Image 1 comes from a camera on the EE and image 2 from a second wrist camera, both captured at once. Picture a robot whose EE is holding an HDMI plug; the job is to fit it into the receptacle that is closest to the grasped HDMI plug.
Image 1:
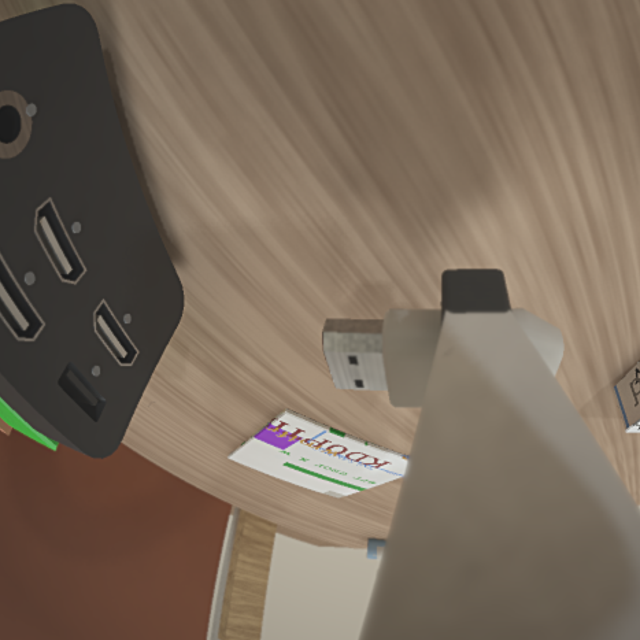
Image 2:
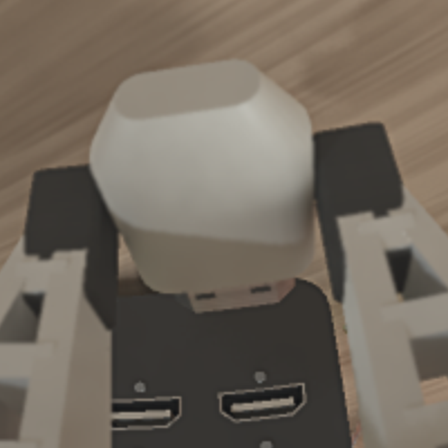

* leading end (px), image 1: (331, 359)
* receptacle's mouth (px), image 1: (114, 337)
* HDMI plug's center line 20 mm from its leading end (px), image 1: (461, 361)
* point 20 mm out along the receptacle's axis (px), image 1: (188, 347)
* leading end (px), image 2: (235, 292)
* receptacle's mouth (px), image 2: (262, 403)
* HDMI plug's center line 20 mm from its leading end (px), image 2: (212, 197)
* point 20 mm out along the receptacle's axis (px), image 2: (253, 368)
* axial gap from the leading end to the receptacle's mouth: 4.7 cm
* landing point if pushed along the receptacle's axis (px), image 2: (263, 403)
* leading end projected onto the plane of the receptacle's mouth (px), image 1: (115, 338)
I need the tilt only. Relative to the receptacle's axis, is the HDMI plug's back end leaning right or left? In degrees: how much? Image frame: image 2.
0°
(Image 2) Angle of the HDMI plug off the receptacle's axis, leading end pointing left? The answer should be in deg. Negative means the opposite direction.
0
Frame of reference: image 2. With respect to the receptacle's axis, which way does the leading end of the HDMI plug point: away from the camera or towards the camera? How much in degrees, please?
0°
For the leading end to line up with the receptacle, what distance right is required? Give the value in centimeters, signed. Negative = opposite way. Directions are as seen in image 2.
0.0
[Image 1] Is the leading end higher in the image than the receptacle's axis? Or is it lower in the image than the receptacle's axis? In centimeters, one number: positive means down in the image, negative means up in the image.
0.0
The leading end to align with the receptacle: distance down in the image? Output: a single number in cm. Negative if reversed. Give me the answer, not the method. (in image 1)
0.0
